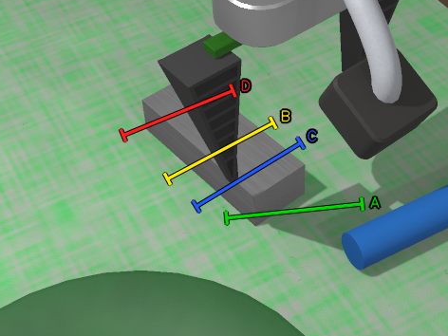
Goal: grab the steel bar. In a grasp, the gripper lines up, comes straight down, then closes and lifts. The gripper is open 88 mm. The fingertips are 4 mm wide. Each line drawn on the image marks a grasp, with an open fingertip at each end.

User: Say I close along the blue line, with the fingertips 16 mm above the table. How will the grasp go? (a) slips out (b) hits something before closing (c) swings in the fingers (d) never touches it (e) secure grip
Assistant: c
